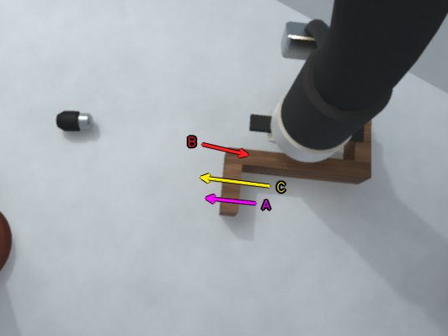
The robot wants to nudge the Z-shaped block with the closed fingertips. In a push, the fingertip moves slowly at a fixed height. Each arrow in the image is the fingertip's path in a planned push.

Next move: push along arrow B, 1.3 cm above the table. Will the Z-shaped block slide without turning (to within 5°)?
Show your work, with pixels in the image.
The push goes from [202, 144] to [246, 154].
In the image, it goes mostly right.
The center of mass is at [294, 166].
The push's line passes through the center of mass.
Pushing right, through the center of mass, slides it with almost no turn.
Answer: Yes.
